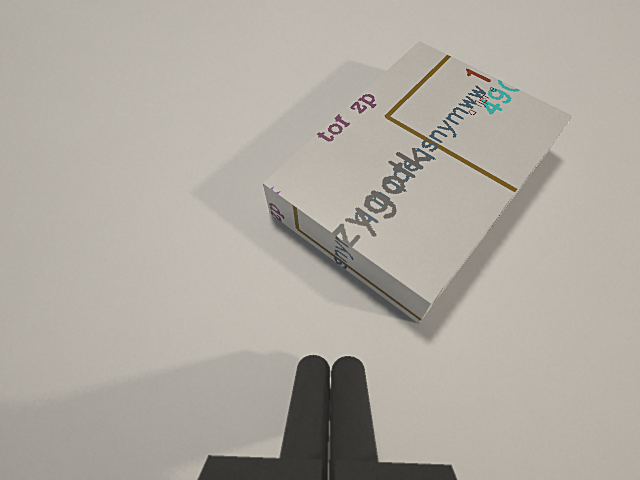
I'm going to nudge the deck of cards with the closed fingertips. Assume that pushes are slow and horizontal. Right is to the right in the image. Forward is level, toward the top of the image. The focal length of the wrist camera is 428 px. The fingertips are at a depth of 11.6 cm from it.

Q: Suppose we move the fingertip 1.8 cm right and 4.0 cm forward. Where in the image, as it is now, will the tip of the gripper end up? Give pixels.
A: (386, 251)

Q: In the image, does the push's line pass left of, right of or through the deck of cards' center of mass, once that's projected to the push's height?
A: Through it

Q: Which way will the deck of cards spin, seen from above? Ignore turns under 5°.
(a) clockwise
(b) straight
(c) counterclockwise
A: b

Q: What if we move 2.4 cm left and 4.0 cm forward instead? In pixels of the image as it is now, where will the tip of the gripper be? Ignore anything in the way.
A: (252, 254)

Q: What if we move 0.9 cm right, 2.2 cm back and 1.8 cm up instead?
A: (376, 476)

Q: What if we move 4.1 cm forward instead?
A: (328, 251)
